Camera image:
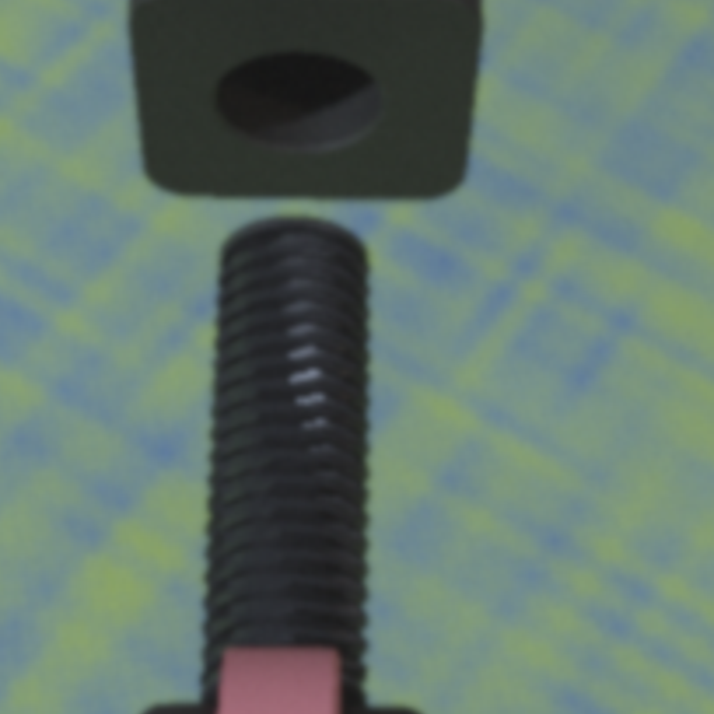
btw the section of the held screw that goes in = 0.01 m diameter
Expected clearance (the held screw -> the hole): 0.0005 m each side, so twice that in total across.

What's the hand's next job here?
It's lined up and straight, so push it straight in.
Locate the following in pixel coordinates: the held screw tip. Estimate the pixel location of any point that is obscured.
(294, 253)
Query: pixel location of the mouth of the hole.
(299, 103)
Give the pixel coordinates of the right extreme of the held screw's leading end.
(369, 254)
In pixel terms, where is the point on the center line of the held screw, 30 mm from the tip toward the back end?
(283, 699)
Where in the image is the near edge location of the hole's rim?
(300, 54)
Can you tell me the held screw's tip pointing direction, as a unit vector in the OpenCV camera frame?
[0.00, -0.85, 0.52]
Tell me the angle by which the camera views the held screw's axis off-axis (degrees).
58 degrees
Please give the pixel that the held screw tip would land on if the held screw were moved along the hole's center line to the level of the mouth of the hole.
(297, 107)
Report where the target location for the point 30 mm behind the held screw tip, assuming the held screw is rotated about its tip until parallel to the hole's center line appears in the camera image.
(283, 699)
